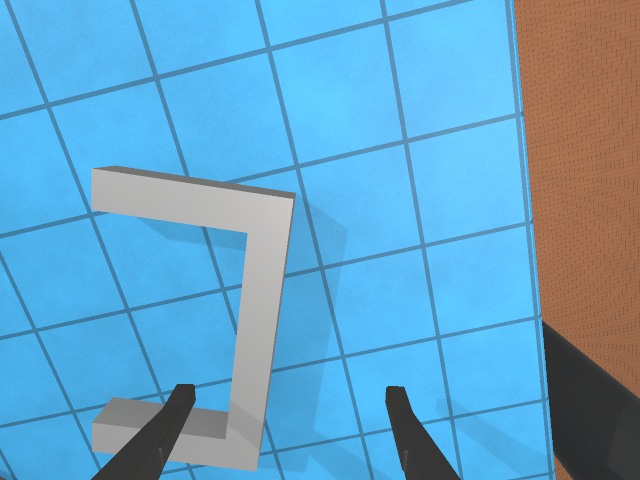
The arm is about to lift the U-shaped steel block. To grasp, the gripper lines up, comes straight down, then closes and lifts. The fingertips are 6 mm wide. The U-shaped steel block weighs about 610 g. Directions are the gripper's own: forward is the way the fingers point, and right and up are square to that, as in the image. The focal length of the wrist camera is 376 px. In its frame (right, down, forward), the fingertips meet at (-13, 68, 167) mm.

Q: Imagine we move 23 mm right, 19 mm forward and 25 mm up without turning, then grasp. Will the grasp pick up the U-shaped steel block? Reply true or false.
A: false
